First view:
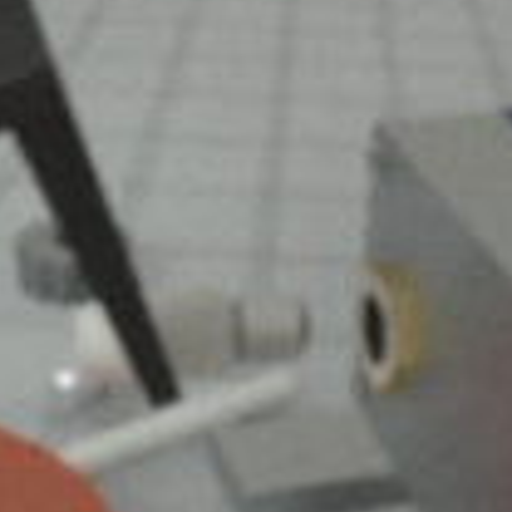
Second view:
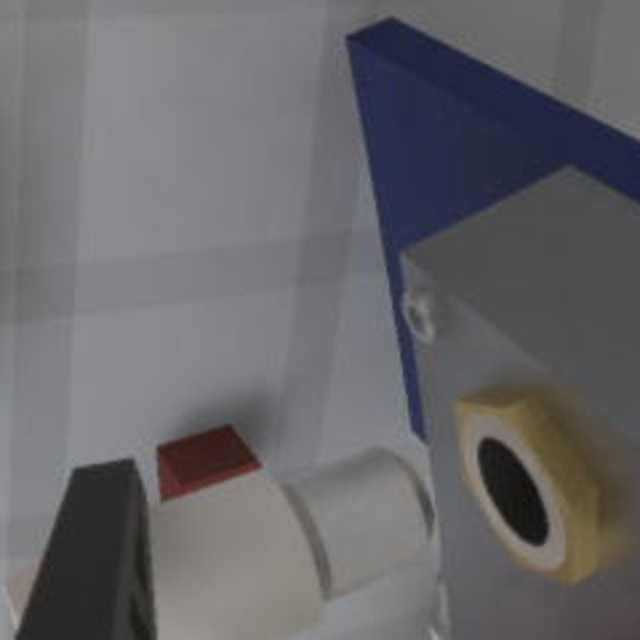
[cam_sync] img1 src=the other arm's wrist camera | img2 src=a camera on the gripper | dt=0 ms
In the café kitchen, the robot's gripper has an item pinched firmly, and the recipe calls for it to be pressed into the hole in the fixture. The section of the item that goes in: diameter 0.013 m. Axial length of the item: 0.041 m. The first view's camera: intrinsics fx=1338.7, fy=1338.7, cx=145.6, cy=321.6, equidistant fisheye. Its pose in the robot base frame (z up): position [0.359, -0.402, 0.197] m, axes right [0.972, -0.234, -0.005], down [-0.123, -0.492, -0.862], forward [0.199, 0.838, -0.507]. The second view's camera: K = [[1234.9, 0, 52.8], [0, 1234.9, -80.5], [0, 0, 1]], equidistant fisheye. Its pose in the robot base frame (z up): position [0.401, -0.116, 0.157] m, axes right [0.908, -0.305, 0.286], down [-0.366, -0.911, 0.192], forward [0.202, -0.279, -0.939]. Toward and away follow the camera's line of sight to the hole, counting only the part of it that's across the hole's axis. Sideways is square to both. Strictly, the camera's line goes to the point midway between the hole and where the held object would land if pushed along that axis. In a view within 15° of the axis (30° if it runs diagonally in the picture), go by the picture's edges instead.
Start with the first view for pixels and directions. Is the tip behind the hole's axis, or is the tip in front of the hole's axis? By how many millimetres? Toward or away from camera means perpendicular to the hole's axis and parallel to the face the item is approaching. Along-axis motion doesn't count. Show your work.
The first view: tip at [305, 325], hole at [374, 329]
The second view: tip at [412, 497], hole at [512, 492]
Let g be the gap along the axis, d the offset away from the first view's camera, and s the offset downward in the first view
s ≈ -2.1 mm
In the first view it looks 12.2 mm out along the axis: 0.95 g + 0.32 d = 12.2
In the second view it looks -4.5 mm across the axis (down is positive): -0.95 d - 0.32 s = -4.5
Solving: g = 11.0 mm, d = 5.4 mm
Answer: behind, 5.4 mm
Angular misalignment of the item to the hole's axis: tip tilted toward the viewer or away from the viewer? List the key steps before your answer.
If it were straight, the item would be seen about 74° from end-on
It's seen about 80° from end-on
Its rear end leans 80 - 74 = 6° away from the viewer, so its tip points toward the viewer
Answer: toward
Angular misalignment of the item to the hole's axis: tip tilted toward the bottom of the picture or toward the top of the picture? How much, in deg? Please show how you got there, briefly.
Tip at [305, 325]
30 mm back along its center line: [137, 338]
If it were straight, that would be at [139, 341]
The difference has a component of 4.1 px toward the top of the picture
At about 5.71 px/mm, that's 4.1 / 5.71 = 0.7 mm
Its rear end leans asin(0.7 / 30) = 1° that way, so its tip points toward the bottom of the picture
Answer: down, 1 deg
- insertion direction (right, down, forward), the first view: [0.98, -0.10, 0.16]
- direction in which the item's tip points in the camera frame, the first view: [1.00, -0.08, 0.06]
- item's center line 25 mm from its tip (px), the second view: [178, 587]
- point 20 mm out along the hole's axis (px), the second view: [346, 581]
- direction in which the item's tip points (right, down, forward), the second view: [0.95, -0.23, 0.21]
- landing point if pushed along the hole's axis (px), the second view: [503, 448]
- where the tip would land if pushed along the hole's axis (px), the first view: [363, 319]
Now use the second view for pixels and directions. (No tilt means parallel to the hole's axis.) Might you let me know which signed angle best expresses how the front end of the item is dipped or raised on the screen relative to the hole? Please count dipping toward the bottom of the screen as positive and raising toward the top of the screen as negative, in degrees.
+5°
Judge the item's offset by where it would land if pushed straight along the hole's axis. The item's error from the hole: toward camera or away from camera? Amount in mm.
Toward camera, 3.7 mm.
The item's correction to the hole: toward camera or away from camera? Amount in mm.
Away from camera, 3.7 mm.
